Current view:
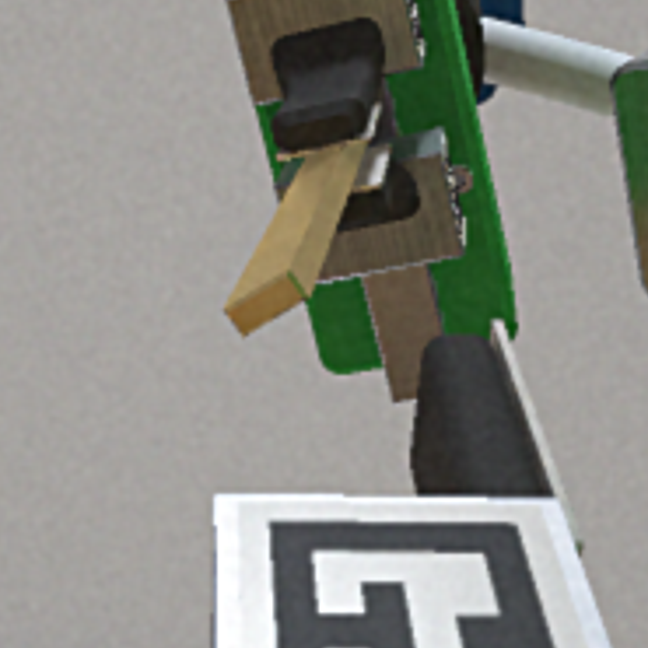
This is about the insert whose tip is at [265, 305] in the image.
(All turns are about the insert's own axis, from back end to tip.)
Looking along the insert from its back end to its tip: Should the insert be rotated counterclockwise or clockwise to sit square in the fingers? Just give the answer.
Counterclockwise

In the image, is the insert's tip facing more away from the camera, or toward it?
Toward

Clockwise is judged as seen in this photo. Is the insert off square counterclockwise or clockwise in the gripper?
Counterclockwise
